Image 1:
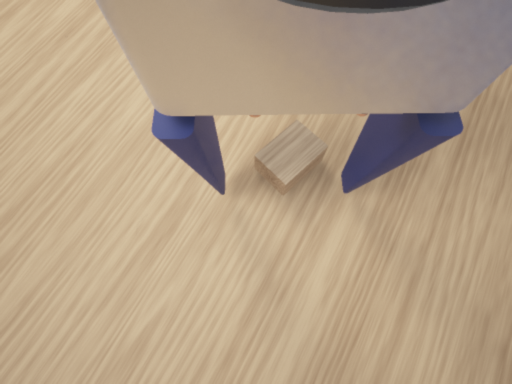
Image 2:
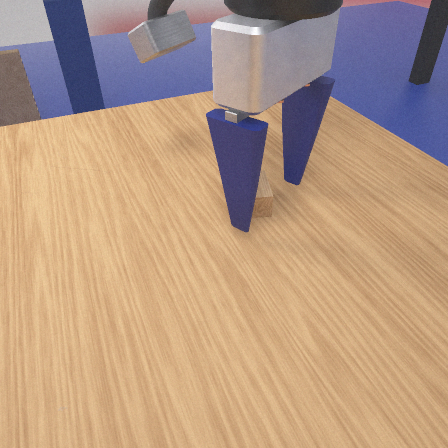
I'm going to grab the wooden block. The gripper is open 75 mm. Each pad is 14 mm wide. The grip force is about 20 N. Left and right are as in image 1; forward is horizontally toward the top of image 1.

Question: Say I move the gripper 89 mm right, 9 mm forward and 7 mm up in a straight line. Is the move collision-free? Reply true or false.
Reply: false
